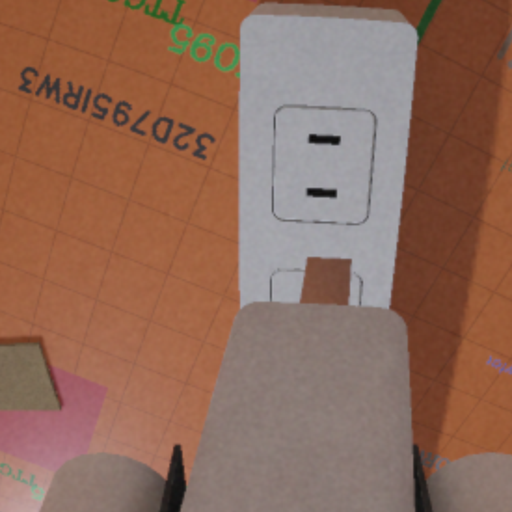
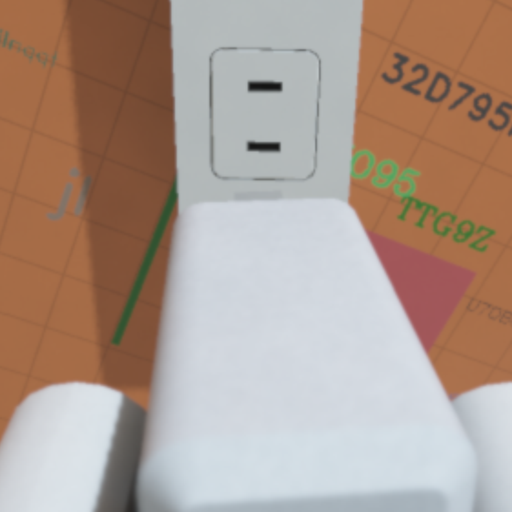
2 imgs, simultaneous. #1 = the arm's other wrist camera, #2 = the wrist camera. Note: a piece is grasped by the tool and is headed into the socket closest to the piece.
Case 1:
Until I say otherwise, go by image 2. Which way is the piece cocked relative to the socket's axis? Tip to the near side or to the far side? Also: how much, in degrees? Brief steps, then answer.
If it were straight, the piece would be seen about 25° from end-on
It's seen about 22° from end-on
Its back end leans 25 - 22 = 3° to the near side, so its tip points to the far side
Answer: far side, 3 degrees
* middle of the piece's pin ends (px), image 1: [328, 298]
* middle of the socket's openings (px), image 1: [322, 166]
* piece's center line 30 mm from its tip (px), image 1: [313, 443]
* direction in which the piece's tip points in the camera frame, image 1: [0.09, -0.61, 0.79]
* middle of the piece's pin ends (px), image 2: [258, 239]
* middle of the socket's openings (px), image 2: [264, 117]
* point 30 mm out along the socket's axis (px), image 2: [266, 167]
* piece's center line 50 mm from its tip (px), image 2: [292, 478]
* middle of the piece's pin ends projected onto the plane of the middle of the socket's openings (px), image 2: [256, 117]
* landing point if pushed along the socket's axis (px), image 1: [329, 166]
